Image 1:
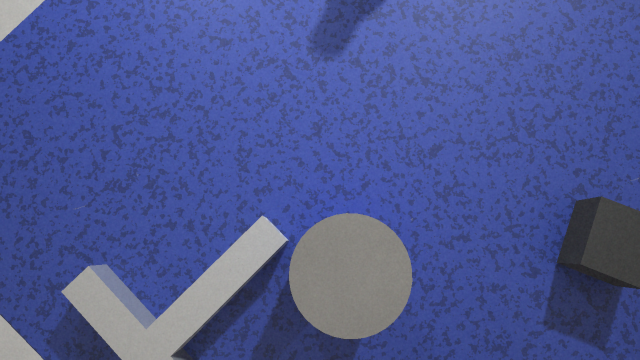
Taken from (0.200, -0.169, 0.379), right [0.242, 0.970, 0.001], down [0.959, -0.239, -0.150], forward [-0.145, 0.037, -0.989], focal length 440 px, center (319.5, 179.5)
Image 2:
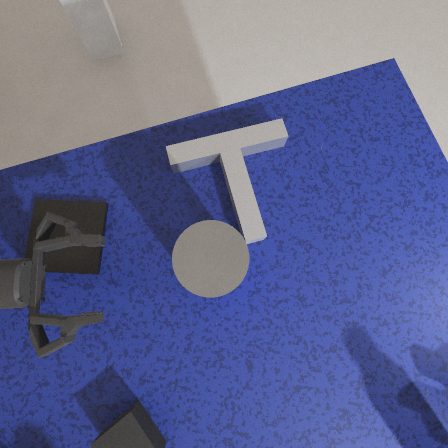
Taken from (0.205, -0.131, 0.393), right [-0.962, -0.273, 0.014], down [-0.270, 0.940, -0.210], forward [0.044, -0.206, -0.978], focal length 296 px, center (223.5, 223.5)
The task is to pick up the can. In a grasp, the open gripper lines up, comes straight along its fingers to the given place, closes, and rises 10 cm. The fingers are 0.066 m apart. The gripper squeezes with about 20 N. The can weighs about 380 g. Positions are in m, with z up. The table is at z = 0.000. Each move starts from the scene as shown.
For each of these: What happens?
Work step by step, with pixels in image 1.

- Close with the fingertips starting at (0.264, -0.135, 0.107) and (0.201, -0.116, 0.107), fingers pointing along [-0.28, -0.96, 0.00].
Open fingertips: (400, 337) and (402, 226)
Their height above the table: 0.107 m
Way in: clear.
The fingers overlap it by 0.006 m from their tips.
They only catch its edge, so the first finger pushes it aside.
Answer: A finger catches its edge, and pushes it aside.

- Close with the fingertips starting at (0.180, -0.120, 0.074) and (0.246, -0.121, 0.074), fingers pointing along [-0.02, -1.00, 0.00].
Open fingertips: (381, 201) and (405, 295)
Their height above the table: 0.074 m
Way in: clear.
The fingers overlap it by 0.003 m from their tips.
They only catch its edge, so the first finger pushes it aside.
Answer: A finger catches its edge, and pushes it aside.
